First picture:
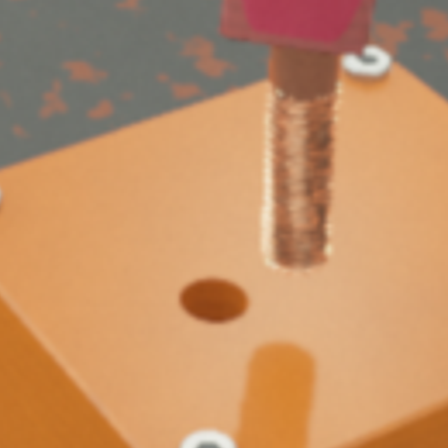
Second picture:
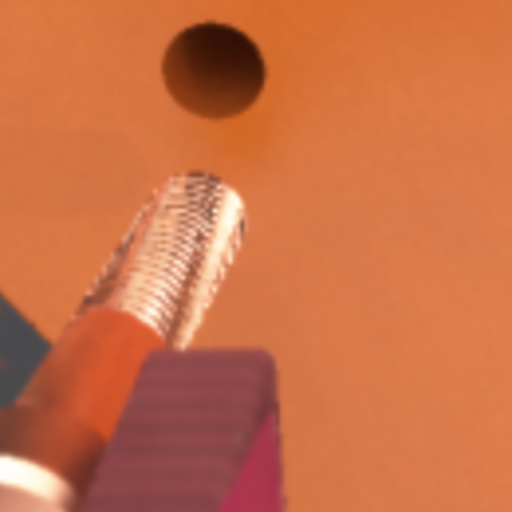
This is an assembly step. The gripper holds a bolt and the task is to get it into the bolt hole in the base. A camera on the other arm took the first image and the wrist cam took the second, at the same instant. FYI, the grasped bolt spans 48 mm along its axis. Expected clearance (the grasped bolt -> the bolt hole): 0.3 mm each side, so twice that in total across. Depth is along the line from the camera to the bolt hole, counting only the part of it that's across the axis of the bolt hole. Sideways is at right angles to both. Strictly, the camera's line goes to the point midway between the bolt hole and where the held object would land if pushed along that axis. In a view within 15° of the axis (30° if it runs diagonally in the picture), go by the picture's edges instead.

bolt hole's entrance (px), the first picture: (214, 300)
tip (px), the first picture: (295, 255)
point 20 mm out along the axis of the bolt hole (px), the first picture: (224, 167)
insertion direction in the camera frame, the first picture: [-0.02, 0.79, 0.61]
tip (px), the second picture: (198, 216)
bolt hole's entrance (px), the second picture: (213, 71)
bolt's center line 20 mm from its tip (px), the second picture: (131, 331)
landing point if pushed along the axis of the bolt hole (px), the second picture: (219, 173)
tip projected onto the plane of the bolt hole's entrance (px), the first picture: (289, 309)

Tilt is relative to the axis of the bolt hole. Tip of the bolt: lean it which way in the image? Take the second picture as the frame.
Left

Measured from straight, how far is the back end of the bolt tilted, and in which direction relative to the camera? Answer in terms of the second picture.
2°, toward the camera

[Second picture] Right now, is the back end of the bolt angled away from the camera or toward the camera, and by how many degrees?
Toward the camera, 2 degrees

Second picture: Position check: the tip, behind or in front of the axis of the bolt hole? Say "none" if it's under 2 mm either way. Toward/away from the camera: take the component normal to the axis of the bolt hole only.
behind

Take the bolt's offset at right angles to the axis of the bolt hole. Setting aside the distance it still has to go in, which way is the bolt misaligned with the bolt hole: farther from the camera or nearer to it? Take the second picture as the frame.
Farther

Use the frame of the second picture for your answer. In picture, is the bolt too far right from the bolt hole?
Yes

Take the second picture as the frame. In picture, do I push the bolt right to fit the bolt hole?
No

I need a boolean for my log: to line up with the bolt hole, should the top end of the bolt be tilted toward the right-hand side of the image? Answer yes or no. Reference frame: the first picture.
yes

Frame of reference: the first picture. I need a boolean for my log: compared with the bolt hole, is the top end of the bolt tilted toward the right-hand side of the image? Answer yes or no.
no
